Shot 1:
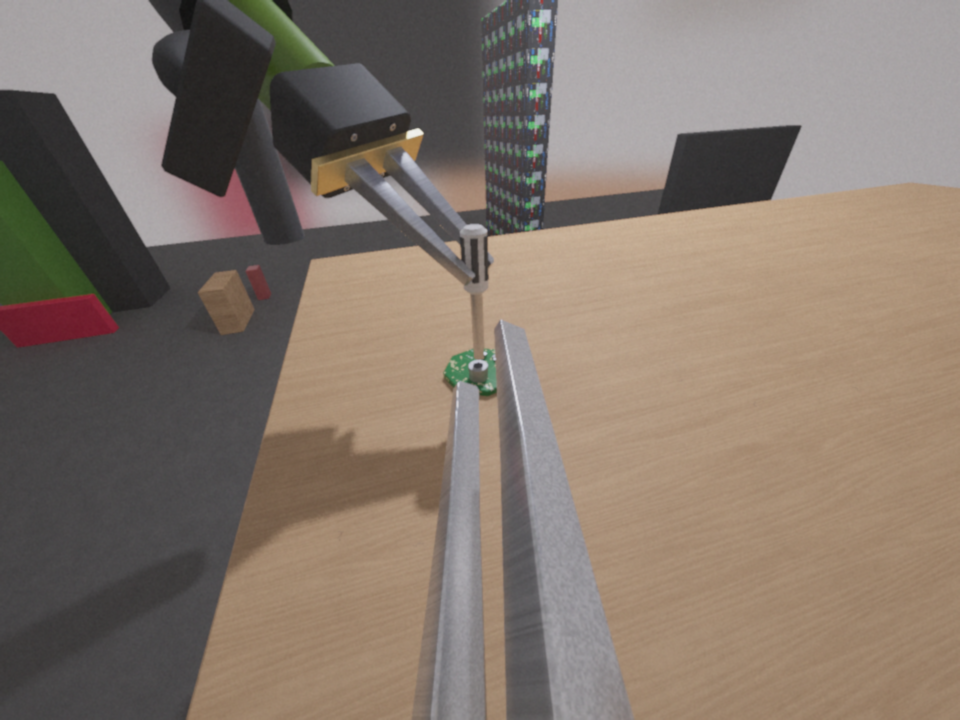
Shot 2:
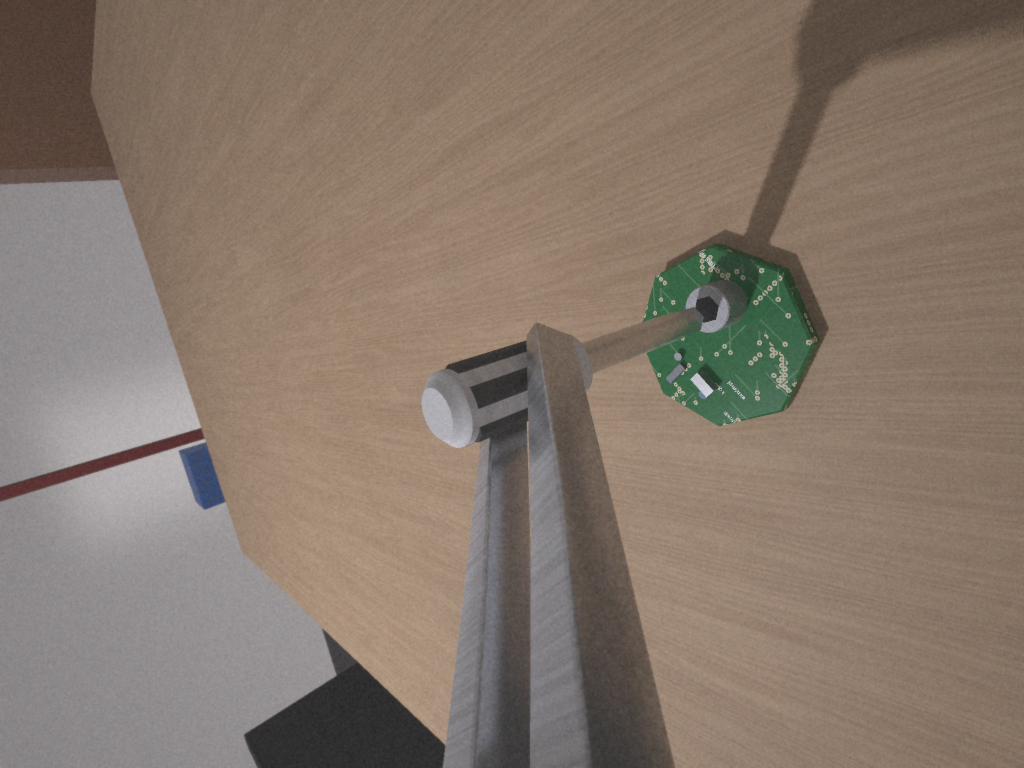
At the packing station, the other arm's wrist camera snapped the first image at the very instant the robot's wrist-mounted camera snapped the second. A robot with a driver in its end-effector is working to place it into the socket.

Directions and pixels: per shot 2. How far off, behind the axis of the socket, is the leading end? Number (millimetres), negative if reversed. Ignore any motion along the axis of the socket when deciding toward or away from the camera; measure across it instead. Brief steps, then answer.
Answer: Shot 2: leading end at (692, 319), socket at (706, 309)
Shot 1: leading end at (479, 357), socket at (478, 365)
Let g be the gap along the axis, d the offset away from shot 2's camera, and s the offset downward in shot 2
s ≈ 1.6 mm
In shot 2 it looks 5.2 mm out along the axis: 0.53 g + 0.85 d - 0.01 s = 5.2
In shot 1 it looks 6.5 mm out along the axis: 0.81 g + 0.26 d + 0.52 s = 6.5
Solving: g = 6.3 mm, d = 2.2 mm
Final answer: 2.2
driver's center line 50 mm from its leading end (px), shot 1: (476, 302)
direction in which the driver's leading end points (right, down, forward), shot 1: [0.04, 0.80, 0.60]
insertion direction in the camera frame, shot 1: [0.04, 0.80, 0.60]
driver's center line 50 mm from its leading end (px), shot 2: (596, 355)
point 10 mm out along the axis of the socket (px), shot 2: (690, 315)
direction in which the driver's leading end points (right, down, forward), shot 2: [0.75, -0.27, 0.61]
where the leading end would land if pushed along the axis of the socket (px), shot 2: (702, 315)
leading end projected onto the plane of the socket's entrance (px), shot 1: (479, 363)

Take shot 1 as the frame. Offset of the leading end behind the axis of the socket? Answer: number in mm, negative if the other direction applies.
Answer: 2.4

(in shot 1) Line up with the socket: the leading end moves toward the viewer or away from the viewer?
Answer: toward
